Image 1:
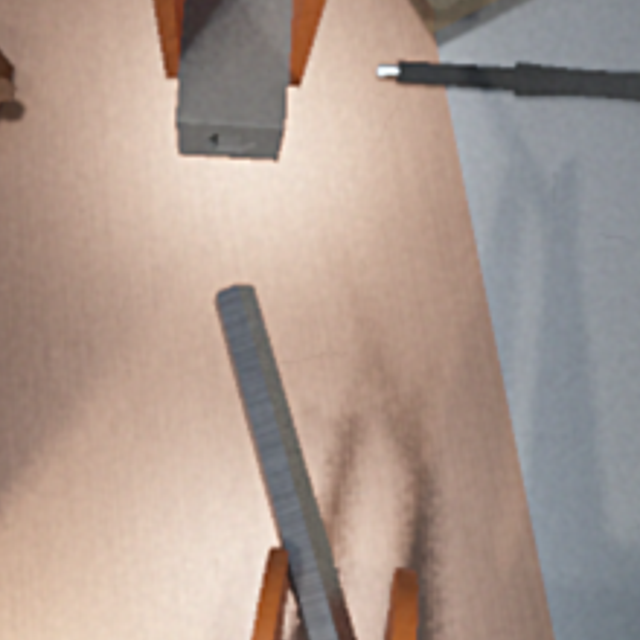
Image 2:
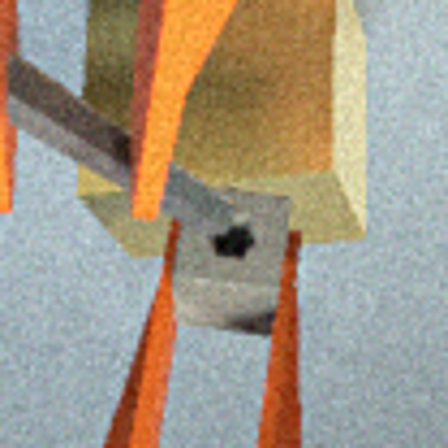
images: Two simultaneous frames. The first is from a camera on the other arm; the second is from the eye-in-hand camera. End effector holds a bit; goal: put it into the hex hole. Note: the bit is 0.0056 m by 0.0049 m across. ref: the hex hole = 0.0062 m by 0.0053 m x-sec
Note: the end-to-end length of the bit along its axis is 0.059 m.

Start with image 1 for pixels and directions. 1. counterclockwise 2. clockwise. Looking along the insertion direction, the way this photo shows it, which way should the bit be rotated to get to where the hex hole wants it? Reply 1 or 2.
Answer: 2

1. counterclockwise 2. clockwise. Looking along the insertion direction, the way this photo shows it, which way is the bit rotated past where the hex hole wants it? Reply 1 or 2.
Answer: 1

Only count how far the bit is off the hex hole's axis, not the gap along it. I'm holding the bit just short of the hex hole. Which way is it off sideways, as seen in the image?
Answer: Right.

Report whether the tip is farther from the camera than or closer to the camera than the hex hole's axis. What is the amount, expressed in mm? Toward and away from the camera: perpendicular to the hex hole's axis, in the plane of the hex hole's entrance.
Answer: 5 mm closer

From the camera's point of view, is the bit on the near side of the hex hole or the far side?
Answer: The near side.

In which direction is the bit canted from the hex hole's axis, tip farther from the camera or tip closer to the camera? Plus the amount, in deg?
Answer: 9° farther

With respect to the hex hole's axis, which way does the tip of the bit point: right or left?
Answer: Left

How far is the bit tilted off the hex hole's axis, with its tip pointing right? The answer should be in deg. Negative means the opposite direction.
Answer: -18
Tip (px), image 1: (233, 291)
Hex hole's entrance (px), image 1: (229, 143)
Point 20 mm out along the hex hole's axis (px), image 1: (220, 288)
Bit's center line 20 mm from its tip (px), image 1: (277, 450)
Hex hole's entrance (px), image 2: (232, 236)
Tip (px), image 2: (215, 216)
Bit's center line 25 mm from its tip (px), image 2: (137, 166)
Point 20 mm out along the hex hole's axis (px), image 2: (234, 183)
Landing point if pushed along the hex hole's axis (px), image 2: (215, 269)
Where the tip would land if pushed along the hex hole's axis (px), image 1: (242, 130)
